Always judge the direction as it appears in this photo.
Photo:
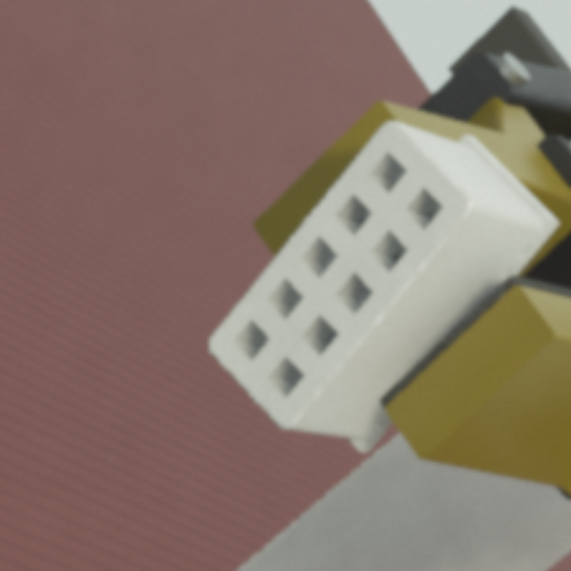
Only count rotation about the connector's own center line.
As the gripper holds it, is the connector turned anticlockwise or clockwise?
Anticlockwise
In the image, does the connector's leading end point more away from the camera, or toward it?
Toward
